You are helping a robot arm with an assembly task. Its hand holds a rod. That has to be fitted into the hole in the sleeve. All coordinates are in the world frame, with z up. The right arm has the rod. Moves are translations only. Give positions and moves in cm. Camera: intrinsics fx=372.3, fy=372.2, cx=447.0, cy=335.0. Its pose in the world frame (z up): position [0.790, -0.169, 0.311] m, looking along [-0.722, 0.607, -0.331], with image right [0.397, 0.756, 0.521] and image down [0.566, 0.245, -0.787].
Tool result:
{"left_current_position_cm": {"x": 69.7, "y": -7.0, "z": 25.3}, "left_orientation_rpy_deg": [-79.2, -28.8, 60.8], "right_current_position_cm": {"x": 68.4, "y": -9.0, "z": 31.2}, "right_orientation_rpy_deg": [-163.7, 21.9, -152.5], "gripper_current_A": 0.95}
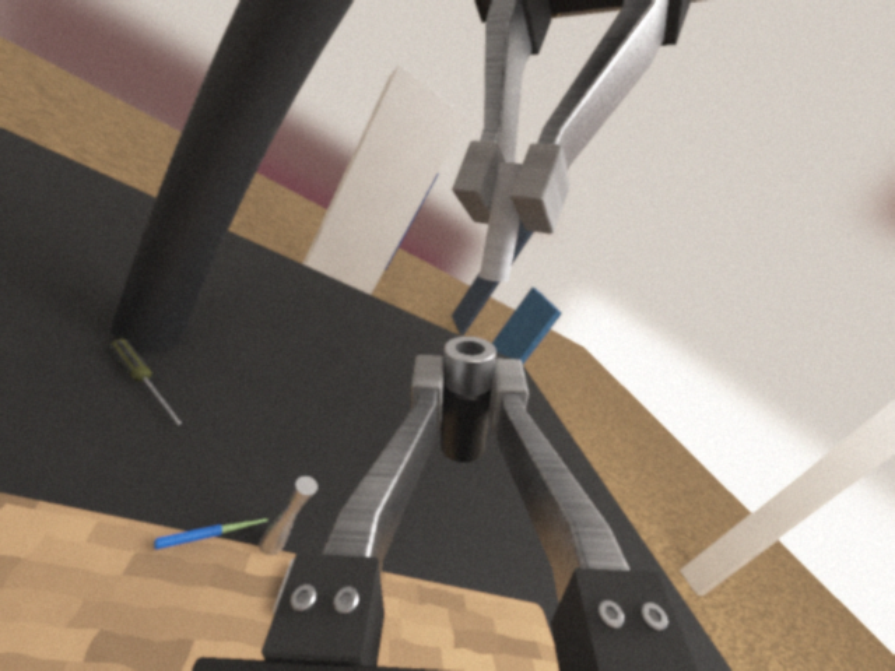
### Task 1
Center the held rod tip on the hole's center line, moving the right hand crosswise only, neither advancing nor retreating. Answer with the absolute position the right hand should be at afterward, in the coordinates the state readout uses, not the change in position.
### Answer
{"x": 69.0, "y": -10.0, "z": 30.8}

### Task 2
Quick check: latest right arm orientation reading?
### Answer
[-163.7, 21.9, -152.5]
